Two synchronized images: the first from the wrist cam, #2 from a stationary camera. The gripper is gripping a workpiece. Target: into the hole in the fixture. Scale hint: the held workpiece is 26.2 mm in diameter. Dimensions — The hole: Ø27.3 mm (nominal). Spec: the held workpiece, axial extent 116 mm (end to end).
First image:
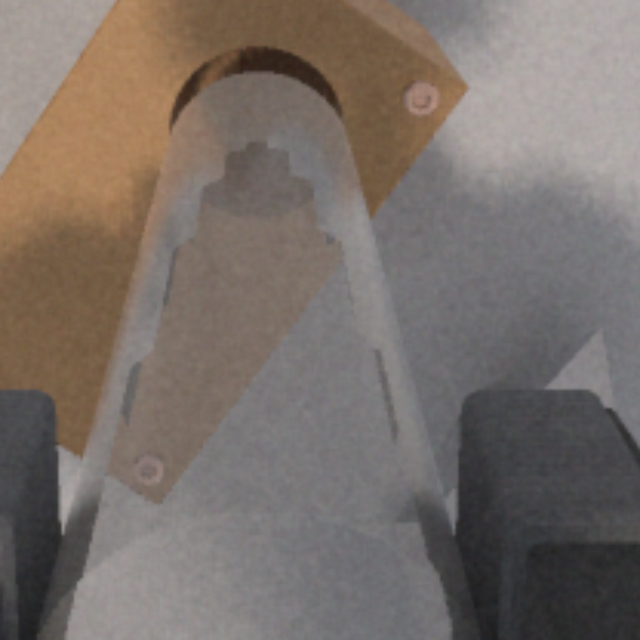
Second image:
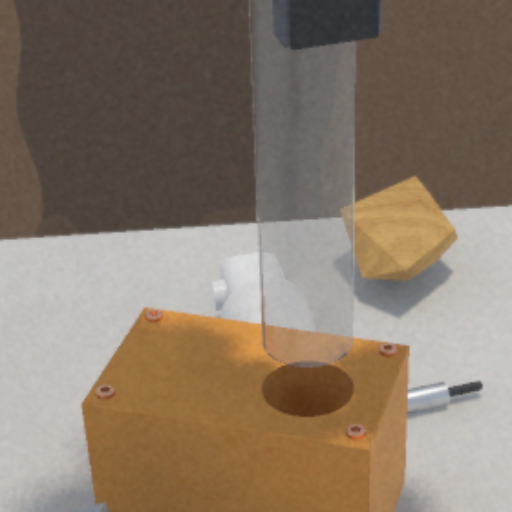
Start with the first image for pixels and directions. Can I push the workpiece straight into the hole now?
Yes. It's lined up and straight, so guide it straight in.
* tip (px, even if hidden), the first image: (258, 161)
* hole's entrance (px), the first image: (257, 133)
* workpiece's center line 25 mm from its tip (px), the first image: (258, 215)
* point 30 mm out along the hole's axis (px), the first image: (256, 190)
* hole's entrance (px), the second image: (307, 388)
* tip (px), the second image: (307, 343)
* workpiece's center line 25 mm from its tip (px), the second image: (306, 269)
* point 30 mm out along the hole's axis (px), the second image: (306, 303)
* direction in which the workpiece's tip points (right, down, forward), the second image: [0.00, 0.79, 0.61]
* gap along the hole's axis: 16.3 mm
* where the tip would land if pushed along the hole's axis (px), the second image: (308, 388)
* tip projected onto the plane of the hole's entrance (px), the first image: (258, 132)
